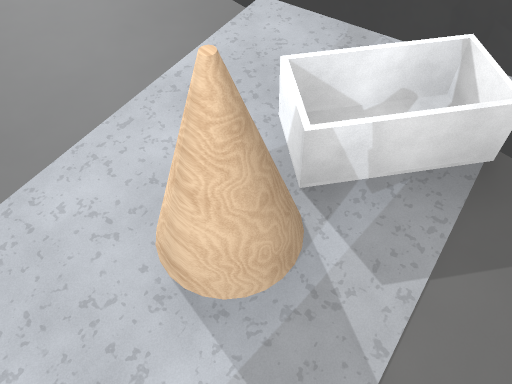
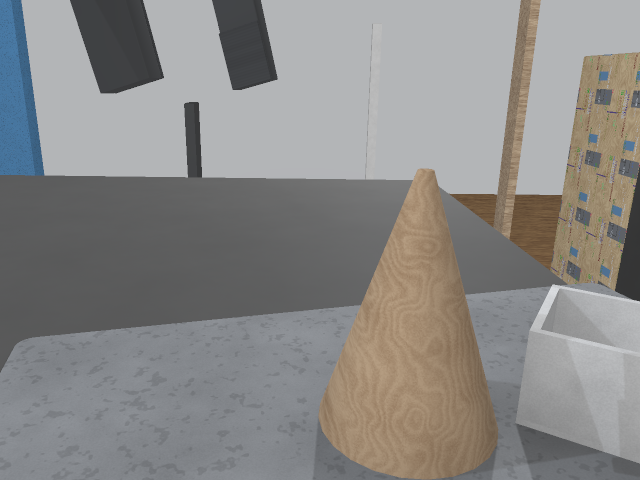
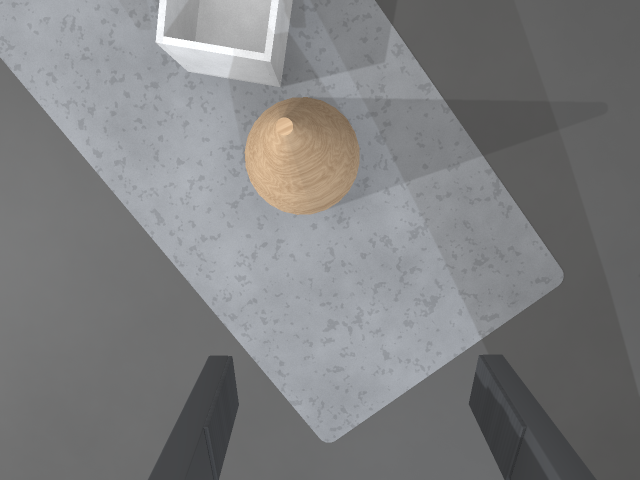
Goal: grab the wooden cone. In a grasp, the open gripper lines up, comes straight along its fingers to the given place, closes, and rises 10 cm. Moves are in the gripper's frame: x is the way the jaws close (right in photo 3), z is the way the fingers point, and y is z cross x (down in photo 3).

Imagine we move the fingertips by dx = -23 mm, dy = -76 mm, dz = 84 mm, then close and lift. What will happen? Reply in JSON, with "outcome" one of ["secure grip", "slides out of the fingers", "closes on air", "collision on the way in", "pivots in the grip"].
{"outcome": "secure grip"}

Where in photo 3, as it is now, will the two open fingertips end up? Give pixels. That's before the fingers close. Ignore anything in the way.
(212, 122) and (379, 121)

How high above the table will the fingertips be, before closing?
87 mm
